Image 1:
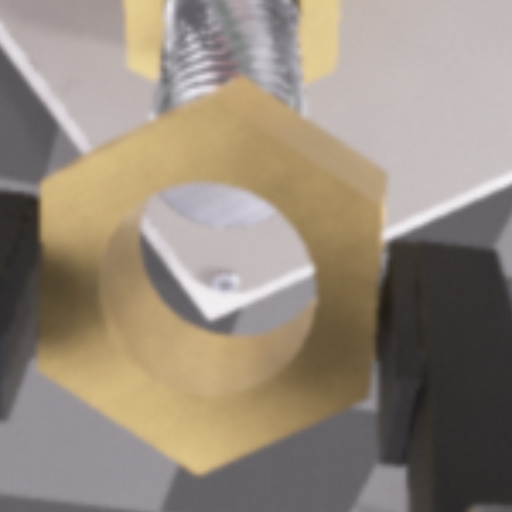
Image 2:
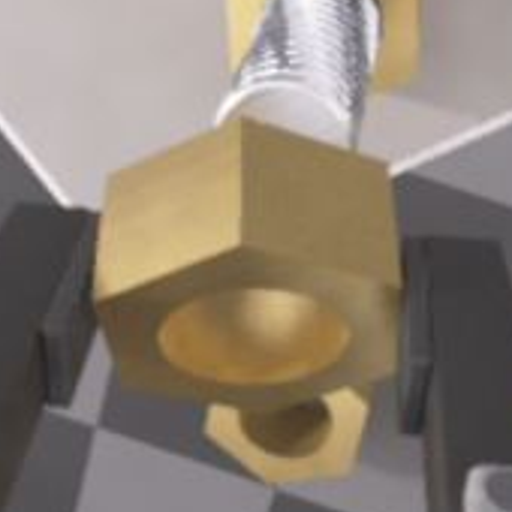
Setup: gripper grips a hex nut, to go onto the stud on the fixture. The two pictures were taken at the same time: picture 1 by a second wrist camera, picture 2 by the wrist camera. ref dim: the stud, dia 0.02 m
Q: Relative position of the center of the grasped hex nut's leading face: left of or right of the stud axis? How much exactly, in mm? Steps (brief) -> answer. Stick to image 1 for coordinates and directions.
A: Leading end at (234, 244), stud at (227, 164)
Gap along the axis ≈ 16.4 mm
Pushed straight on, it lands at (236, 164)
Its miss has a component of 8.2 px right
Scale that way ≈ 8.37 px/mm
Offset = 8.2 / 8.37 = 1.0 mm
So: Right, 1.0 mm
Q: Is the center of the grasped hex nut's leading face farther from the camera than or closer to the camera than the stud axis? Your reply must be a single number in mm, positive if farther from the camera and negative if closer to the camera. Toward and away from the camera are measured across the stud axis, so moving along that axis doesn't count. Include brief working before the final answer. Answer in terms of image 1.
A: Image 1: leading end at (234, 244), stud at (227, 164)
Image 2: leading end at (254, 214), stud at (283, 147)
Let g be the gap along the axis, d the offset away from image 1's camera, and s the offset to the right in image 1
s ≈ 1.0 mm
In image 1 it looks 8.6 mm out along the axis: 0.53 g + 0.85 d - 0.01 s = 8.6
In image 2 it looks 8.8 mm out along the axis: 0.51 g - 0.83 d + 0.24 s = 8.8
Solving: g = 16.5 mm, d = -0.2 mm
So: -0.2
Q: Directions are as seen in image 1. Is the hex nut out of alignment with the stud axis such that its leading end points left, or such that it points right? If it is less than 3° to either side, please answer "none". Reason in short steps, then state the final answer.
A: Leading end at (234, 244)
10 mm back along its center line: (218, 270)
If it were straight, that would be at (233, 303)
The difference has a component of 15.2 px left
At about 10.0 px/mm, that's 15.2 / 10.0 = 1.5 mm
Its rear end leans asin(1.5 / 10) = 9° that way, so its leading end points right
So: Right
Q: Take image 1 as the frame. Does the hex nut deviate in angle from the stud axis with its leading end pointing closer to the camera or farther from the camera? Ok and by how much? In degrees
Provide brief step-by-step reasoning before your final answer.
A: Leading end at (234, 244)
10 mm back along its center line: (218, 270)
If it were straight, that would be at (233, 303)
The difference has a component of 28.0 px closer to the camera
At about 7.94 px/mm, that's 28.0 / 7.94 = 3.5 mm
Its rear end leans asin(3.5 / 10) = 20° that way, so its leading end points farther from the camera
So: Farther, 20°
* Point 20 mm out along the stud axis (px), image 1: (224, 265)
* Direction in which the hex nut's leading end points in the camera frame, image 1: [0.09, -0.16, 0.98]
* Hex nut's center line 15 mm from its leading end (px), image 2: (253, 324)
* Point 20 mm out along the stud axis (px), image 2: (257, 231)
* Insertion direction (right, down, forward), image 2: [0.10, -0.49, 0.87]
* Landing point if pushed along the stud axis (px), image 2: (275, 147)
